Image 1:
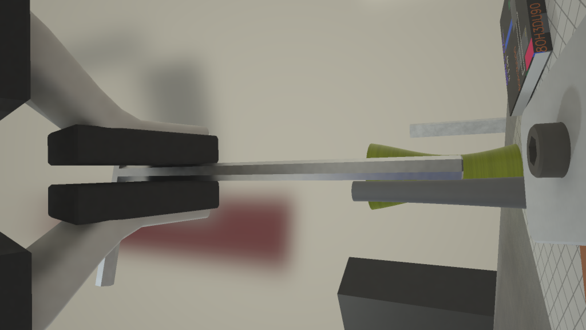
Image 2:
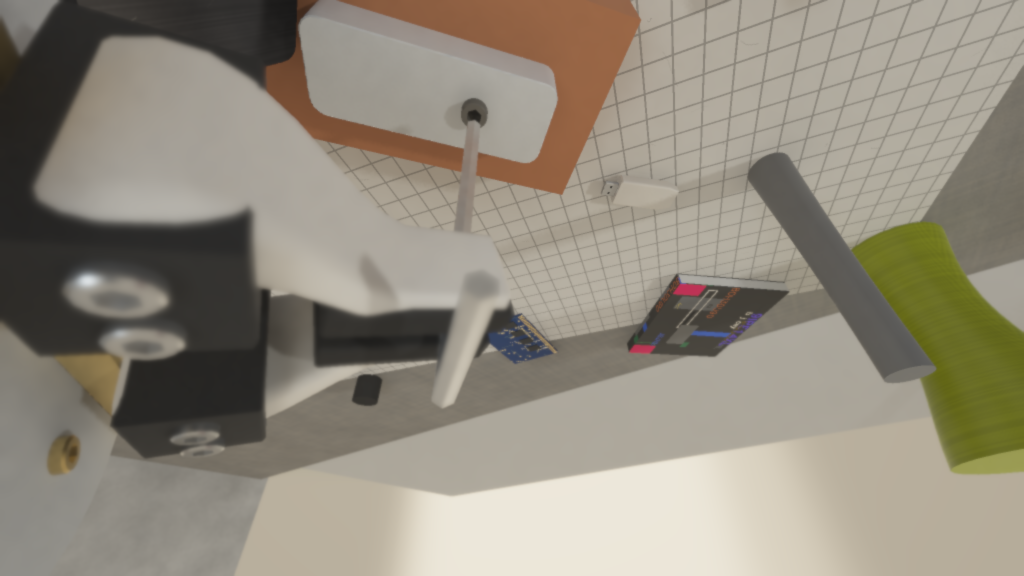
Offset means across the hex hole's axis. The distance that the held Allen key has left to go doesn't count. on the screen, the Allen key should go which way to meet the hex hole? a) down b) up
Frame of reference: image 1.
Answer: b
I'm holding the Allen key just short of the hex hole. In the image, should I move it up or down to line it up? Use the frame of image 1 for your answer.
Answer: up
